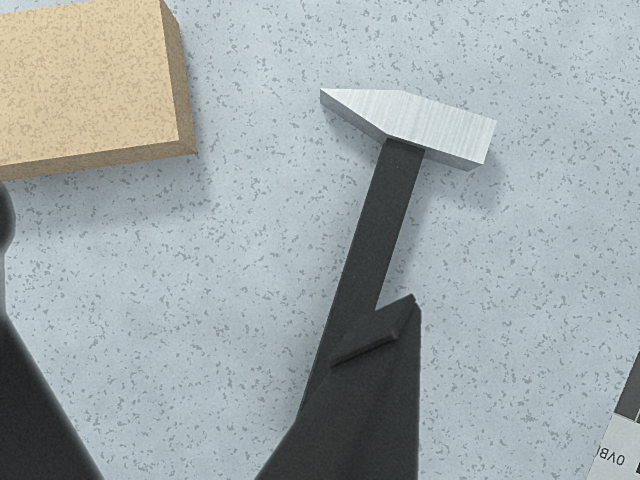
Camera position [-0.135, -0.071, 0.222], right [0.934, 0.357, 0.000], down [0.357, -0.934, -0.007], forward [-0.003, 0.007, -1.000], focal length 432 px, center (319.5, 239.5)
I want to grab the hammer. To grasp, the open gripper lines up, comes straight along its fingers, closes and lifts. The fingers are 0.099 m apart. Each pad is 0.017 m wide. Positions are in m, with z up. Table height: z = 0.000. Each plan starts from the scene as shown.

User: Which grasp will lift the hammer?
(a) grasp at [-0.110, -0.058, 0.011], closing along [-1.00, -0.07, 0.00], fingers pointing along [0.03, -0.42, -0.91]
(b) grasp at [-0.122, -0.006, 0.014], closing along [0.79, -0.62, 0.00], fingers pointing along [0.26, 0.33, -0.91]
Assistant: (a)

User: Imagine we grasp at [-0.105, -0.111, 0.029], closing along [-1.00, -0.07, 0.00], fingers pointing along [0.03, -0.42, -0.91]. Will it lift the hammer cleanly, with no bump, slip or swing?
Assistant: No.

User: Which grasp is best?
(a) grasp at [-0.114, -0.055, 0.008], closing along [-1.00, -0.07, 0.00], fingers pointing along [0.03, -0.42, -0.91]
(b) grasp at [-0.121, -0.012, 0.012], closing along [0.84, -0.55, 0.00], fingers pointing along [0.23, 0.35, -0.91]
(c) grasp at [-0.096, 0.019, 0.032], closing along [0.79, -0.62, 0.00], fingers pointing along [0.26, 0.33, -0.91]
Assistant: (a)

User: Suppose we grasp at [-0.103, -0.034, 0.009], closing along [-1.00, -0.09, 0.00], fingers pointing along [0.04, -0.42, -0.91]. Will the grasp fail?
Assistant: No

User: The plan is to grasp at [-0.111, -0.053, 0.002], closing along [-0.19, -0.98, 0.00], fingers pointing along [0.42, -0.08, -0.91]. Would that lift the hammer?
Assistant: No.

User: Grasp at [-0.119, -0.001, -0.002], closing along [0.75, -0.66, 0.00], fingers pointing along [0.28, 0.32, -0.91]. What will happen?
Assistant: A finger hits the table on the way in.

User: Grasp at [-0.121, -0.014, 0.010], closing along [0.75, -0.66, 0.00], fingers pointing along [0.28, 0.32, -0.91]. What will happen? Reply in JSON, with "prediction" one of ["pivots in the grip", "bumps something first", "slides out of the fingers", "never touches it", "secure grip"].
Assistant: {"prediction": "slides out of the fingers"}

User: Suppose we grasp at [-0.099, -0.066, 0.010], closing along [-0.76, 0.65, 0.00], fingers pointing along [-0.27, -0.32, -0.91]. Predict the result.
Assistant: It's held firmly, and lifts cleanly.
